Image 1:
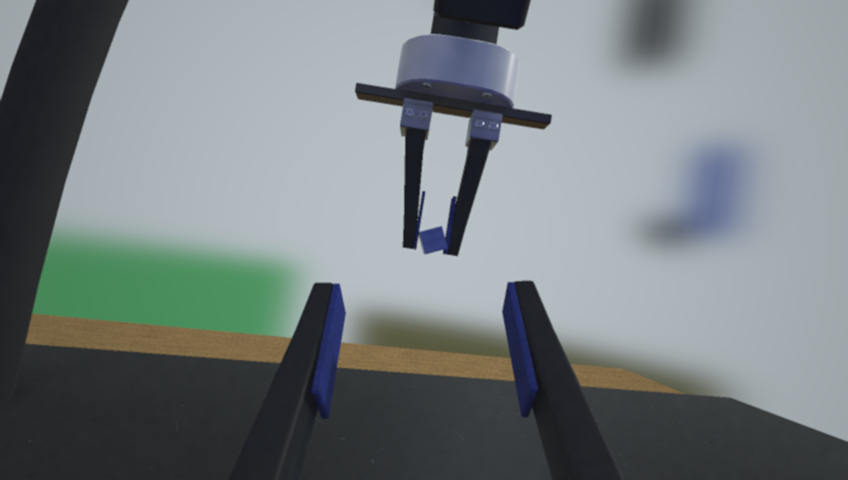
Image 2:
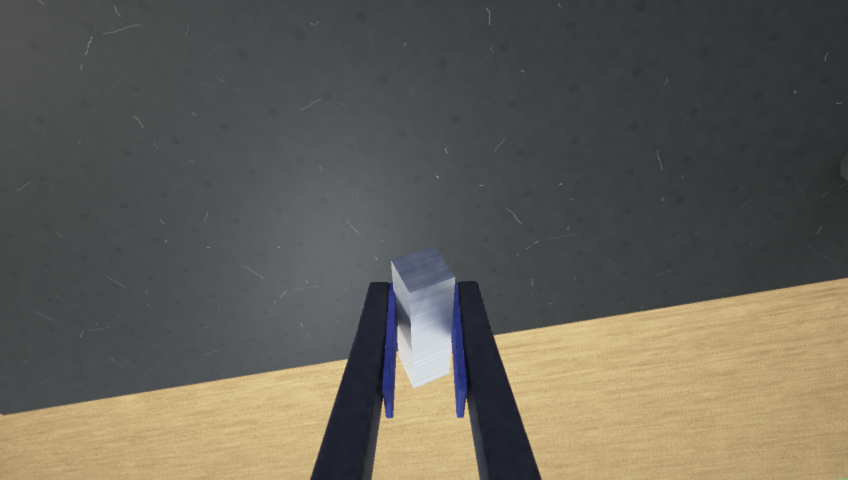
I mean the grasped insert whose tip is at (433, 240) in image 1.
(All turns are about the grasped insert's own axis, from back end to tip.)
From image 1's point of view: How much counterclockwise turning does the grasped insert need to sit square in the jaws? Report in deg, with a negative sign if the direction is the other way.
-24

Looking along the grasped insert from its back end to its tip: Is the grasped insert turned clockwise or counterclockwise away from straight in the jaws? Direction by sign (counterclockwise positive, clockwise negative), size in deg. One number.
-24

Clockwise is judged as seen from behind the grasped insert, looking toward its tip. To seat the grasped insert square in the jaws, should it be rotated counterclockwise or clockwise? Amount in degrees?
counterclockwise, 24 degrees

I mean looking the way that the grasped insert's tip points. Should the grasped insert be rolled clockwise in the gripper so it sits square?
no
